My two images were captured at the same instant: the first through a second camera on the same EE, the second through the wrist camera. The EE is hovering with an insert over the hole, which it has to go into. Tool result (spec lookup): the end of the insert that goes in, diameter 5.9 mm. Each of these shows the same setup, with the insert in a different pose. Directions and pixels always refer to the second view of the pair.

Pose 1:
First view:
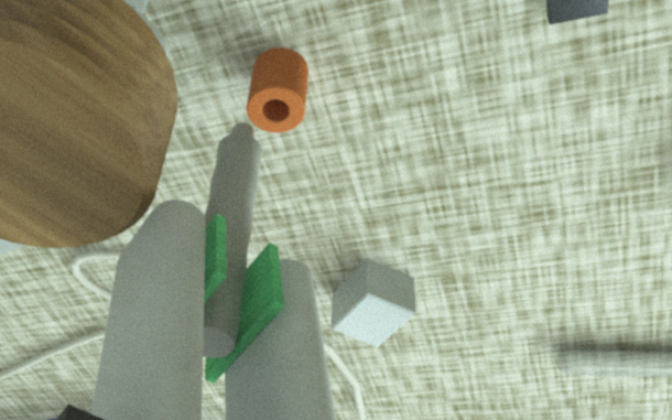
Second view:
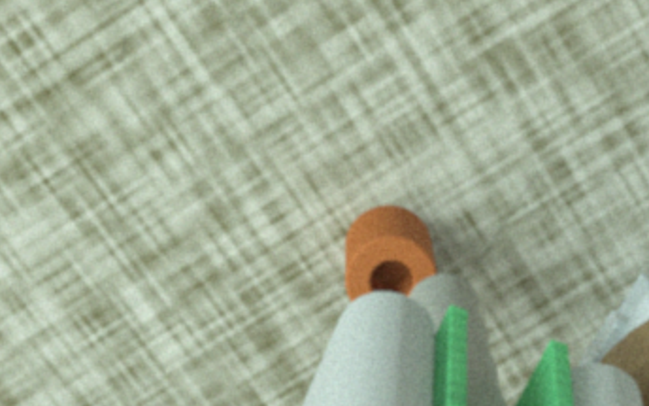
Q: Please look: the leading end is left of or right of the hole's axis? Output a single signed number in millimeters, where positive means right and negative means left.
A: 7
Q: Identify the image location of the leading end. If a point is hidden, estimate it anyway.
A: (439, 289)
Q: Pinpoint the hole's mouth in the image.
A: (391, 281)

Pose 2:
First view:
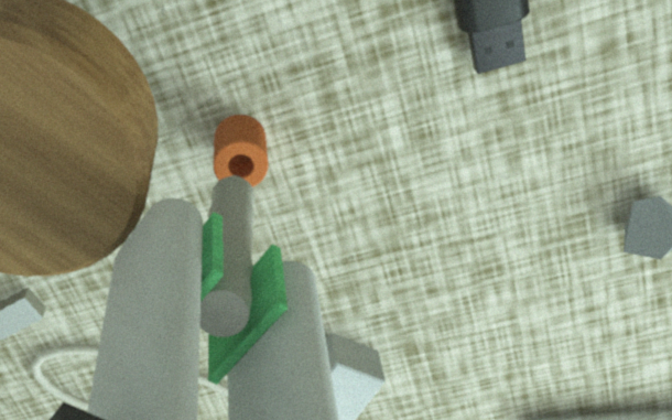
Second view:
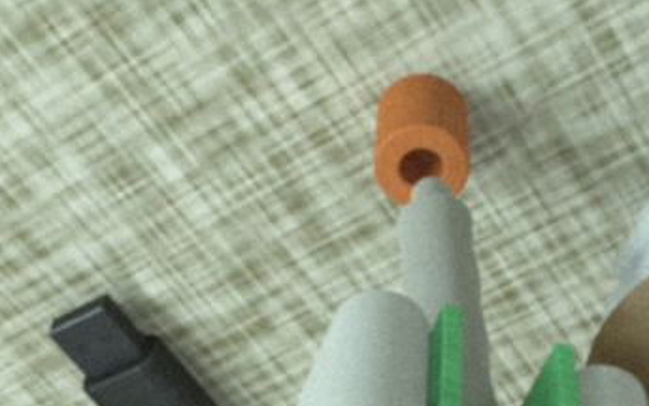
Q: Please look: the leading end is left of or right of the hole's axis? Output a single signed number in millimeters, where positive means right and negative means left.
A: 1
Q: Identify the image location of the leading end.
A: (431, 189)
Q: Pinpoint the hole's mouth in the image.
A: (421, 169)

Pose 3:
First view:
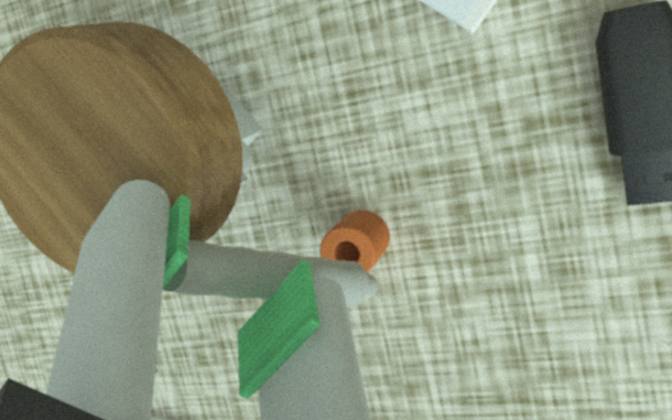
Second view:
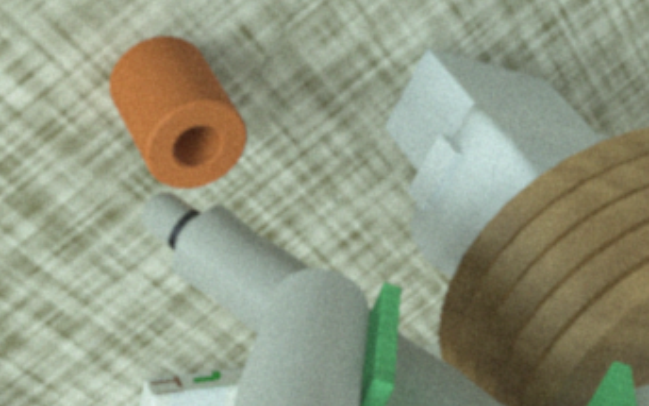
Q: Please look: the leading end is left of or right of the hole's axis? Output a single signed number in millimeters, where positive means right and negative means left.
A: -9
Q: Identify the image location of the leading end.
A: (154, 207)
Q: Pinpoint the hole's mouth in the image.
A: (198, 147)
